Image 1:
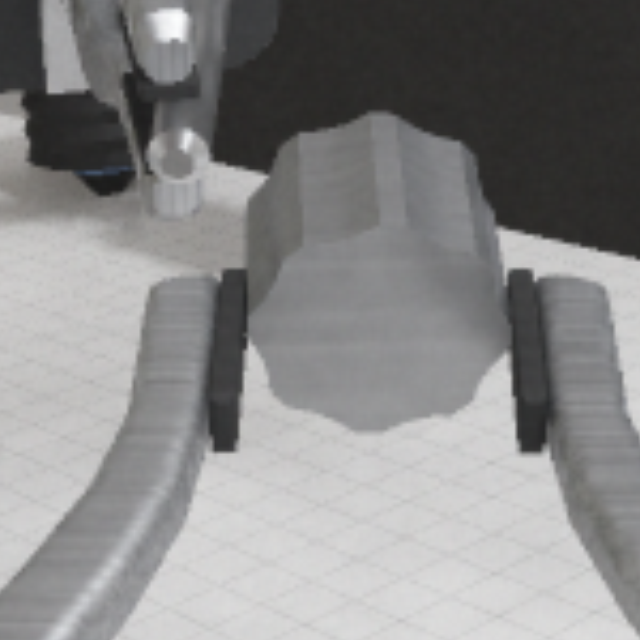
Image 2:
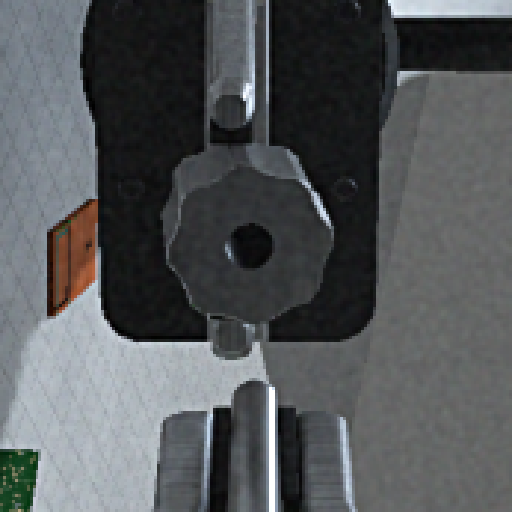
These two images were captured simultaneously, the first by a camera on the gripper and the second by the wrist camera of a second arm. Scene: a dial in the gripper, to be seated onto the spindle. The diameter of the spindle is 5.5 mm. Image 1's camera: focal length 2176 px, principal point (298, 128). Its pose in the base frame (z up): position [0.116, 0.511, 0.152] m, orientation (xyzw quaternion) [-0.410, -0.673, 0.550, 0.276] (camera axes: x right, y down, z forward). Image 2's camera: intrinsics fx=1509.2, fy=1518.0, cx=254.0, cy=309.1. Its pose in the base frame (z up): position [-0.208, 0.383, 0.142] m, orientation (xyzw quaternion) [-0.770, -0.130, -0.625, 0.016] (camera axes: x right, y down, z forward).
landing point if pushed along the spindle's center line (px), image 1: (369, 168)
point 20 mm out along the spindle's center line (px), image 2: (254, 346)
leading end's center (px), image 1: (369, 215)
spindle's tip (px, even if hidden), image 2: (254, 398)
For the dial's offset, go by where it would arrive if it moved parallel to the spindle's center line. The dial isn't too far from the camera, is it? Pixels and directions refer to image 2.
No, it isn't.
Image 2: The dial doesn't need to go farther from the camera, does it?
Yes, it does.
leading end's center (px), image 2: (250, 246)
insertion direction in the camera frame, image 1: [0.03, -0.48, 0.88]
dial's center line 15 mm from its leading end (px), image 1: (379, 329)
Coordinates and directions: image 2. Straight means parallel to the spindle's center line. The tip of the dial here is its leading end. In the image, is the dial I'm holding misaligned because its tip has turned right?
Yes
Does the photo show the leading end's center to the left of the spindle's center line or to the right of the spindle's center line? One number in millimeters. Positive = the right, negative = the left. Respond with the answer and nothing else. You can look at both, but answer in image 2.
-0.6
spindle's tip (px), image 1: (177, 164)
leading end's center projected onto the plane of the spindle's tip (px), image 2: (250, 263)
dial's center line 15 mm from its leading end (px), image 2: (240, 213)
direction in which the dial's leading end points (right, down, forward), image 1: [-0.02, -0.55, 0.83]
